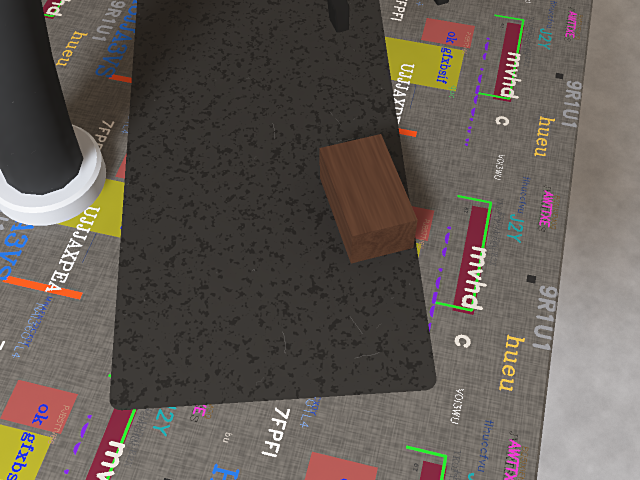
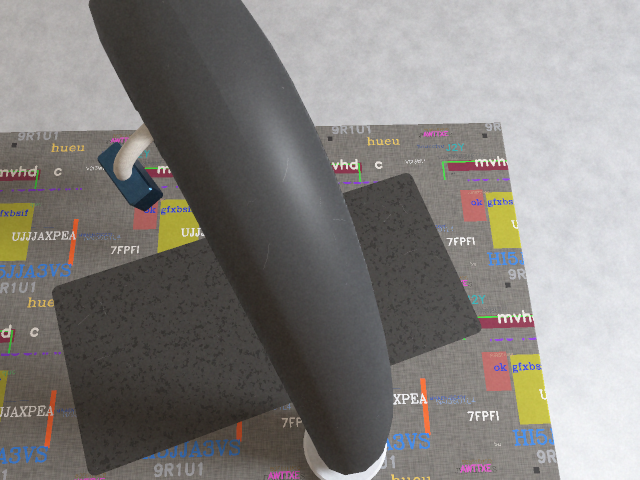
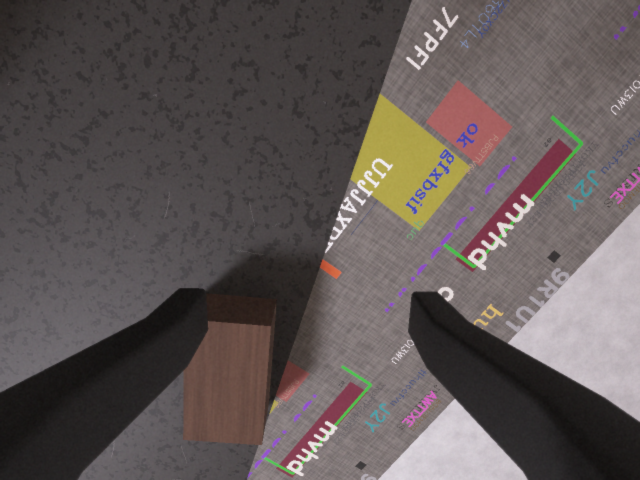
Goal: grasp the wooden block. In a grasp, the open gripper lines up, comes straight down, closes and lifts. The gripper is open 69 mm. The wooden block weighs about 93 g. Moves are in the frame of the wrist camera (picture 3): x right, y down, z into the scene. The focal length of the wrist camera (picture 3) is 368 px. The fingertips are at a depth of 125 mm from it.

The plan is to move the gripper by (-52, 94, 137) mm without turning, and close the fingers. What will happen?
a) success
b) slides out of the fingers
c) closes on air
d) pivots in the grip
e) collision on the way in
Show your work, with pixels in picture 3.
Open fingertips: (192, 405) and (290, 406)
Their height above the table: 6 mm
Way in: clear.
The fingers overlap it by 31 mm from their tips.
Width at the pads: 48 mm
Once gripped, the pads press on it head-on.
Weight: about 93 g
Center of mass: (231, 367), 40 mm horizontally from the middle of where it's gripped
The pads can hold that.
Answer: a

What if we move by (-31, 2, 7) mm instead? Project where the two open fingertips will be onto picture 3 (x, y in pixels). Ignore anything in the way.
(126, 313) and (319, 316)

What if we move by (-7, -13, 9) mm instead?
(196, 270) and (385, 273)

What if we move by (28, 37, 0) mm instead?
(291, 421) and (492, 422)

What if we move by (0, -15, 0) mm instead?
(207, 267) and (409, 270)
